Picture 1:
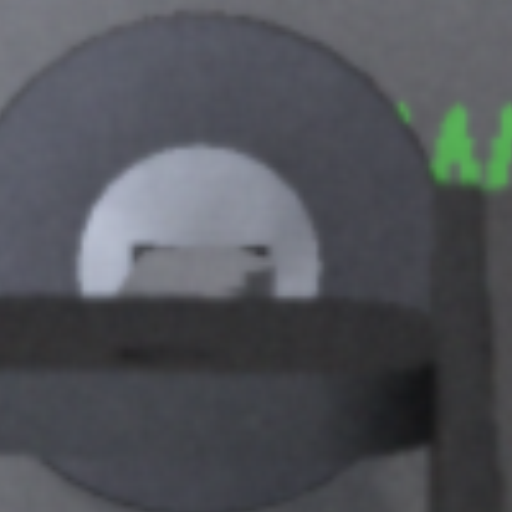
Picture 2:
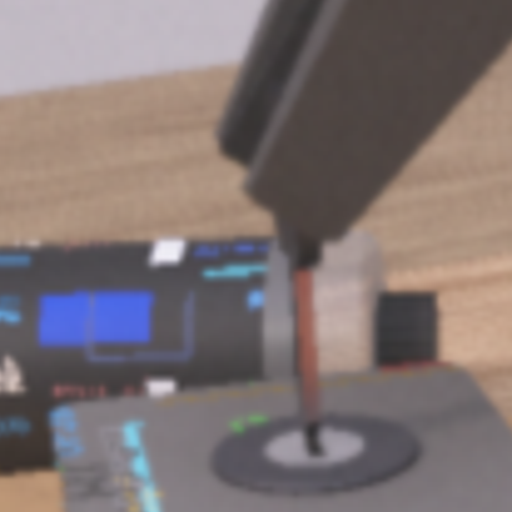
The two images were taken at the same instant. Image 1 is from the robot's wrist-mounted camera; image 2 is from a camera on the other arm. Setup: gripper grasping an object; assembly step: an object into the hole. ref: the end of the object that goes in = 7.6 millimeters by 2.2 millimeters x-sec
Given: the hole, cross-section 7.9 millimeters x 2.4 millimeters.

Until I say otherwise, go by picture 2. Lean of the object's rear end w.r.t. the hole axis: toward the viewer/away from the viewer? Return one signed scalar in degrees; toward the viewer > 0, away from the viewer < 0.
0

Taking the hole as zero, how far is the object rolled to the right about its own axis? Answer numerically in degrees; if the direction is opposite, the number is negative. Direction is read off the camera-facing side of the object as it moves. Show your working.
Across its tip, its midline runs from [302, 435] to [318, 433]
Matched to the hole, that would run from [302, 435] to [318, 433]
So it's rolled about 0°
Answer: 0

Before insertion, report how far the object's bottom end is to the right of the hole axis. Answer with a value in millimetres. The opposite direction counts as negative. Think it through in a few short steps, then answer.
Tip at [310, 434], hole at [314, 447]
Gap along the axis ≈ 1.6 mm
Pushed straight in, it lands at [311, 445]
Its miss has a component of 3.1 px to the left
Scale that way ≈ 7.26 px/mm
Offset = 3.1 / 7.26 = 0.4 mm
Answer: -0.4

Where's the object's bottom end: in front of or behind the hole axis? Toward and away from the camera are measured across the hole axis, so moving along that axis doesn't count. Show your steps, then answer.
Tip at [310, 434], hole at [314, 447]
Gap along the axis ≈ 1.6 mm
Pushed straight in, it lands at [311, 445]
Its miss has a component of 2.4 px away from the viewer
Scale that way ≈ 2.53 px/mm
Offset = 2.4 / 2.53 = 0.9 mm
Answer: behind

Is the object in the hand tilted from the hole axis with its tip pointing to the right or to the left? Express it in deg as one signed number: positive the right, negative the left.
0
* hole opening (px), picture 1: [199, 266]
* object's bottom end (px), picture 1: [215, 265]
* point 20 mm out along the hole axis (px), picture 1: [175, 316]
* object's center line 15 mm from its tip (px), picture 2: [303, 328]
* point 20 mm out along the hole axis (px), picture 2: [304, 305]
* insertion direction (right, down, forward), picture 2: [0.06, 0.91, 0.42]
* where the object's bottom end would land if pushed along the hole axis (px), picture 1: [217, 261]

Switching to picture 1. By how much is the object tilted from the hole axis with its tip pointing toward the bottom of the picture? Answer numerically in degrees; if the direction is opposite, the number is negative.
0
